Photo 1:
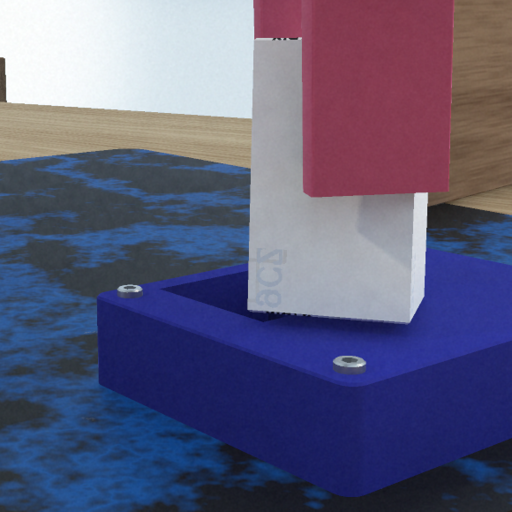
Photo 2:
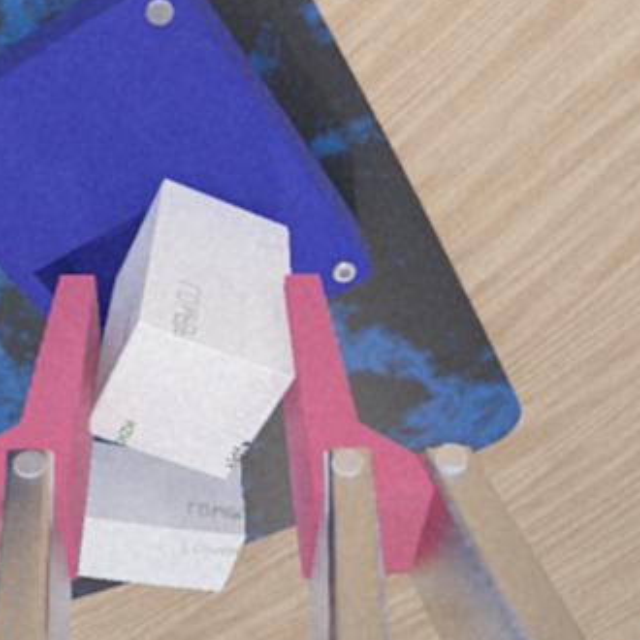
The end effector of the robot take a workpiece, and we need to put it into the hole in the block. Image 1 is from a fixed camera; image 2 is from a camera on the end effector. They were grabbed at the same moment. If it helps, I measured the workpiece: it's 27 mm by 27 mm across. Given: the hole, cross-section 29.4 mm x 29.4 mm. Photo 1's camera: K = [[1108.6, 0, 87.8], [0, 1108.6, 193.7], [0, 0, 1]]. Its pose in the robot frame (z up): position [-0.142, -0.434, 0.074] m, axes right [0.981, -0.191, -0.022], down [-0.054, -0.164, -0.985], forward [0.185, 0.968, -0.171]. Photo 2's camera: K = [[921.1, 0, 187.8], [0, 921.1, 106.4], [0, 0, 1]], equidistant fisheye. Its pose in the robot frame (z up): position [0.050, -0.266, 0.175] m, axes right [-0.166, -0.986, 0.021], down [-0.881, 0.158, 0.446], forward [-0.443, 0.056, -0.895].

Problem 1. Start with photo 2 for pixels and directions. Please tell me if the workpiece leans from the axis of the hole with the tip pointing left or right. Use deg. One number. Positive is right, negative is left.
5
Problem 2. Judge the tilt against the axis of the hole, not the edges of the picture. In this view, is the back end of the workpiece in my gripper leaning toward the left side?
Yes
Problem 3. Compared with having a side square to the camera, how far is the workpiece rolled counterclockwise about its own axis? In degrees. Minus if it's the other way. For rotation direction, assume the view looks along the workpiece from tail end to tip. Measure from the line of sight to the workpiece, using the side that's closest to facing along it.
-19
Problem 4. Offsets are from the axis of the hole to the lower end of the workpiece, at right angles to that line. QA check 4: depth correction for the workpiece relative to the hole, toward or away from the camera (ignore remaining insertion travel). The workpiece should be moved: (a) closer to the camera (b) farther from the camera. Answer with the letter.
b
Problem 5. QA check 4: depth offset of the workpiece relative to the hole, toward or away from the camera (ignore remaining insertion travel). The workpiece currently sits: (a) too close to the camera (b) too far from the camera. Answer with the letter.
a
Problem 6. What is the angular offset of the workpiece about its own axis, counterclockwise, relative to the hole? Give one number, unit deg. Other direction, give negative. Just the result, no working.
34
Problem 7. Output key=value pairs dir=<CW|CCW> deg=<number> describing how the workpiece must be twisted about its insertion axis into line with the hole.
dir=CW deg=34
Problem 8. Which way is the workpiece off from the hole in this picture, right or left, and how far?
Right, 15 mm
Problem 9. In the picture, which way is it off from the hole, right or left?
right
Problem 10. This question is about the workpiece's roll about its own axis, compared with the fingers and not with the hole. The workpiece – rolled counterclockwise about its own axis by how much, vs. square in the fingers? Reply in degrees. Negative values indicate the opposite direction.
-23
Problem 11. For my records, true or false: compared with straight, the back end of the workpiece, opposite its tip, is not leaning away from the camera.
True
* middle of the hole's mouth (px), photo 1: (266,291)
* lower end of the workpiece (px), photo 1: (339,304)
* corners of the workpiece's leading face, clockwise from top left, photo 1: (247,311), (279,287), (423,298), (409,325)
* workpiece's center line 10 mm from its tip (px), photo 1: (340,249)
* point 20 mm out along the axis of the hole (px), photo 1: (266,189)
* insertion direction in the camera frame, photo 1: [0.02, 0.99, 0.17]
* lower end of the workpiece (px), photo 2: (200,253)
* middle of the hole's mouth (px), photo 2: (127,288)
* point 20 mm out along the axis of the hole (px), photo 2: (124,350)
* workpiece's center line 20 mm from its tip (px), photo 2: (194,311)
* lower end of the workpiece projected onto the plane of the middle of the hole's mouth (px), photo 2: (199,249)
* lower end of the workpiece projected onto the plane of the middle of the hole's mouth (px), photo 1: (339,312)
